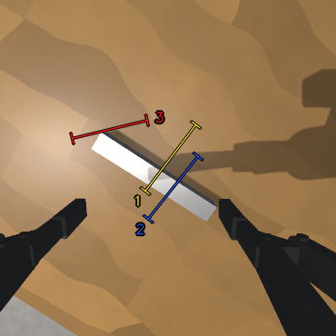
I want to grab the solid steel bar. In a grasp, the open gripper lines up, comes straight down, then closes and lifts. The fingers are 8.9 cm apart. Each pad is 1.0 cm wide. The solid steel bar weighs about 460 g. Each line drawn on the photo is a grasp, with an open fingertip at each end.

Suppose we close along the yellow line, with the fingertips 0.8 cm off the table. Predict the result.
It's held firmly, and lifts cleanly.
